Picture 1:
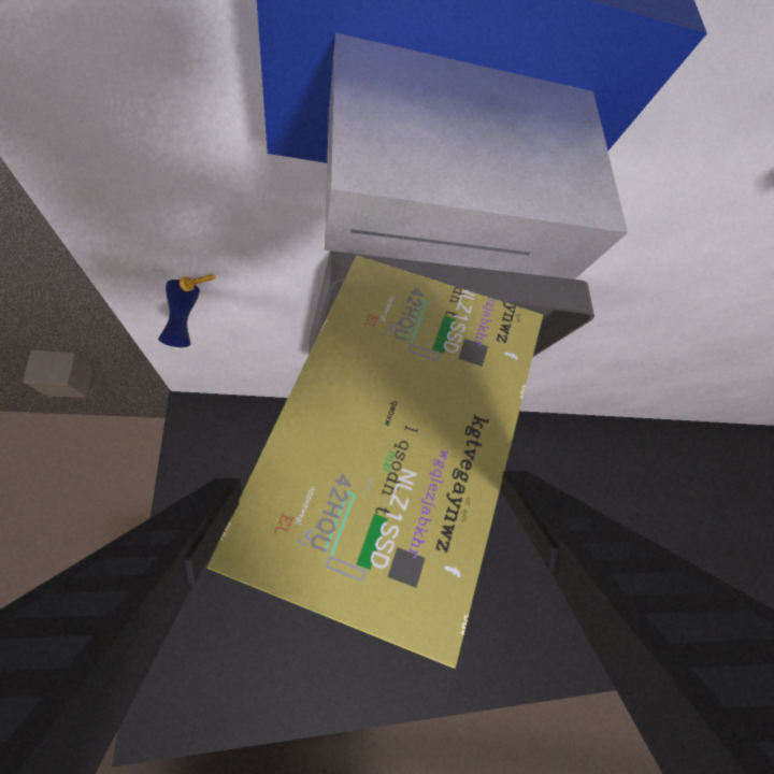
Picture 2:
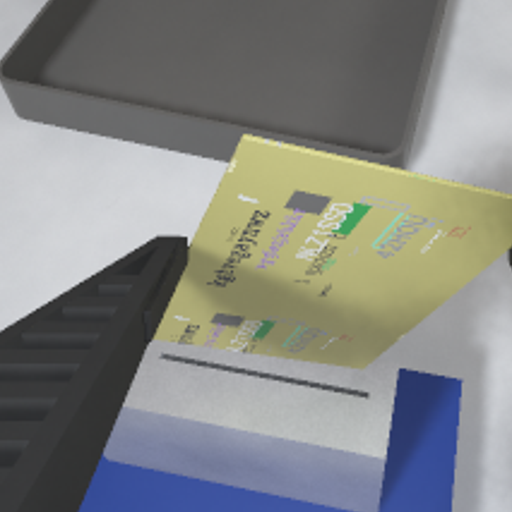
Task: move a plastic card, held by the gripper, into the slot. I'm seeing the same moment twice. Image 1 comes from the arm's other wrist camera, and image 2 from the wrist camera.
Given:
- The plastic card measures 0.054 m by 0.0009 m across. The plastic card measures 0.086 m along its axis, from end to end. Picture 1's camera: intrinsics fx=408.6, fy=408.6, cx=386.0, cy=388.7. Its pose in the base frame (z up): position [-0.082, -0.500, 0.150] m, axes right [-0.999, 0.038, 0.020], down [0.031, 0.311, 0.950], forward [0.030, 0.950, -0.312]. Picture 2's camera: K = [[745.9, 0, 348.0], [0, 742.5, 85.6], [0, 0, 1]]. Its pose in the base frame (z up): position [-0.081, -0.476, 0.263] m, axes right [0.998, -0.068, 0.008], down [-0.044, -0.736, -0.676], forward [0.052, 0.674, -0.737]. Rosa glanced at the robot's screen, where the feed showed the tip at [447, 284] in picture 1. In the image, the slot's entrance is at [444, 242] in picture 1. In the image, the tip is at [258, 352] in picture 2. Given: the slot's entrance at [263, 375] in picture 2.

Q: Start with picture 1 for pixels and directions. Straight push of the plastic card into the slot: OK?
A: No. Swing the plastic card's tail end 20 degrees right and 8 degrees farther from the camera, pivoting on its tip. Roll it 11 degrees clockwise, as seen from its tail end. Then guide it straight in.
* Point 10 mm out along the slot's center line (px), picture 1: [446, 272]
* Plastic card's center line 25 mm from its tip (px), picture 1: [419, 361]
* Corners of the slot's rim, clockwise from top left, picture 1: [354, 229], [528, 252], [526, 254], [353, 232]
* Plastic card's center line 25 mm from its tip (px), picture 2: [290, 314]
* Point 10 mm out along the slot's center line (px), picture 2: [259, 359]
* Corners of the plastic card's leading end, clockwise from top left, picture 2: [151, 335], [357, 365], [357, 369], [151, 339]
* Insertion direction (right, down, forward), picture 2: [-0.01, 0.68, 0.74]
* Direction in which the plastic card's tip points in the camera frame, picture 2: [-0.36, 0.59, 0.72]
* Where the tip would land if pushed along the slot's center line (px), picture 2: [263, 375]
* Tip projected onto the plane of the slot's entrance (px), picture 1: [444, 243]
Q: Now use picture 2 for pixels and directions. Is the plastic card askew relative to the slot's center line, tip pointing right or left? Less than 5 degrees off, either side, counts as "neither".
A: Left
